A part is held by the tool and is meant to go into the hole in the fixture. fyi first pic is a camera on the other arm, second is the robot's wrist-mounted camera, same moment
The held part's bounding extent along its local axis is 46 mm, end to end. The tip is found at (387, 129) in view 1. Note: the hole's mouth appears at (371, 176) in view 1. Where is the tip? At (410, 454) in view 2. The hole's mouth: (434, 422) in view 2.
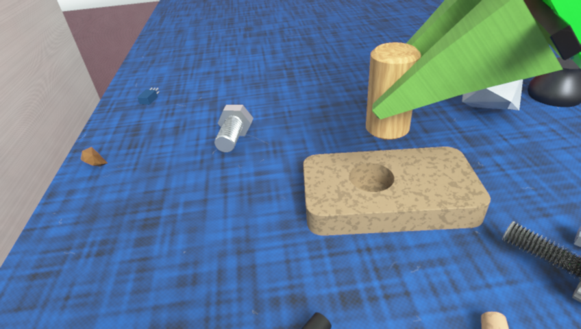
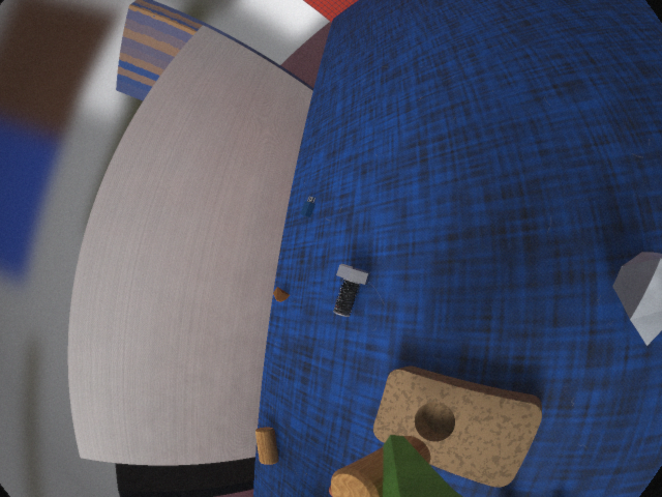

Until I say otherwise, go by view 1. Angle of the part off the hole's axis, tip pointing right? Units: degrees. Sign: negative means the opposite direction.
0

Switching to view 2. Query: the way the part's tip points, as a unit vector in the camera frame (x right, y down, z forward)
[0.72, 0.26, 0.64]

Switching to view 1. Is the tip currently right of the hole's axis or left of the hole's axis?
Right

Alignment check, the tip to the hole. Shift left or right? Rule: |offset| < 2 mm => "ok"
Left

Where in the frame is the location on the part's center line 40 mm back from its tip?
(394, 61)

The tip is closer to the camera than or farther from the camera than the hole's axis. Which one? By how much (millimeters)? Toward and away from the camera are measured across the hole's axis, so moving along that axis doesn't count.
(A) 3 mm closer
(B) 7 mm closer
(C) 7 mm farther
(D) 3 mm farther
A

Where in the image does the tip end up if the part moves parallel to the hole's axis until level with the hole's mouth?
(381, 180)

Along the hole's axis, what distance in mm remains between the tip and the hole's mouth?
38 mm

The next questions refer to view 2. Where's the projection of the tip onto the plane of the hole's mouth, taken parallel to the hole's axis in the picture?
(439, 430)

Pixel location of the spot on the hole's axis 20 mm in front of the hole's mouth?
(420, 432)

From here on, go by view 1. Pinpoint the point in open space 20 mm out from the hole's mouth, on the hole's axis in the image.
(373, 151)
